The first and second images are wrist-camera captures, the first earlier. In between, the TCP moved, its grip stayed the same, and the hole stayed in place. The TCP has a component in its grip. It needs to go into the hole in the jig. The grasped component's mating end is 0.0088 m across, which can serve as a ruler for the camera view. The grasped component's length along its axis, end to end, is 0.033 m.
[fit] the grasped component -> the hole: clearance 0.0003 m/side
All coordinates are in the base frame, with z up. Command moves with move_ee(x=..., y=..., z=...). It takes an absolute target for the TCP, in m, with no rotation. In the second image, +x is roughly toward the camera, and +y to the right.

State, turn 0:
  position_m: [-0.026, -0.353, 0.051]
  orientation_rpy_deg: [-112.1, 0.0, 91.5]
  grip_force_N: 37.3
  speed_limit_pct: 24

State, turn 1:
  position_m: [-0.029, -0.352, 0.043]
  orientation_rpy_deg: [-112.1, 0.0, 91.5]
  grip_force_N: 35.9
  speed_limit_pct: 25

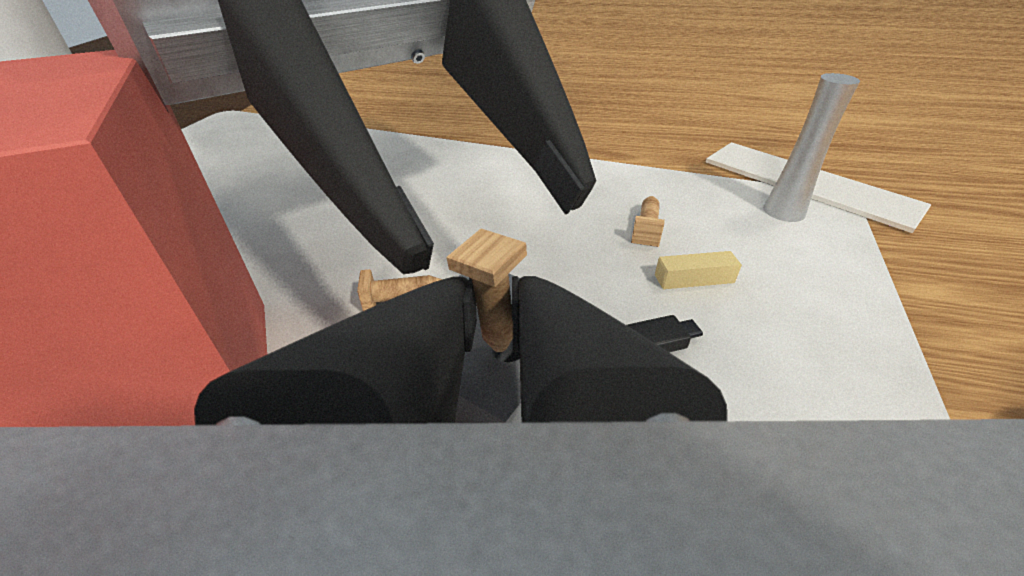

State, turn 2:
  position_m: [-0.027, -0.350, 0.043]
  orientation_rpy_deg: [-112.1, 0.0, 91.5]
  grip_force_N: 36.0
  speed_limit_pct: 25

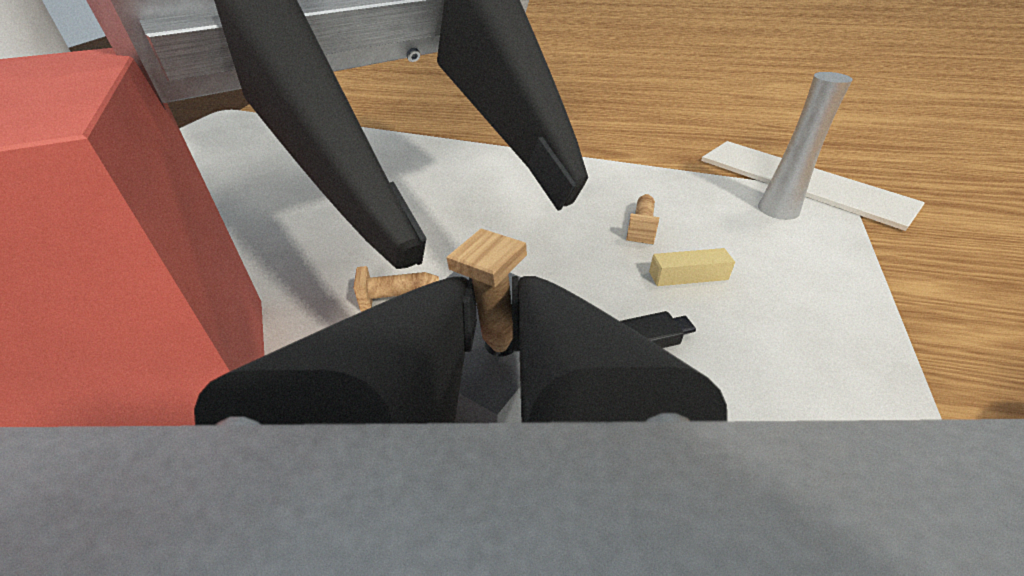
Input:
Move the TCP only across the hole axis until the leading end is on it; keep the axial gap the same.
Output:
move_ee(x=-0.030, y=-0.350, z=0.043)

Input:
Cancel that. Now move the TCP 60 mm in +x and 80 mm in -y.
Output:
move_ee(x=0.033, y=-0.430, z=0.043)

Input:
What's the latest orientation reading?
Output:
[-112.1, 0.0, 91.5]

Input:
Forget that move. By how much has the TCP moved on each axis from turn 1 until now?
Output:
[0.002, 0.002, 0.000]
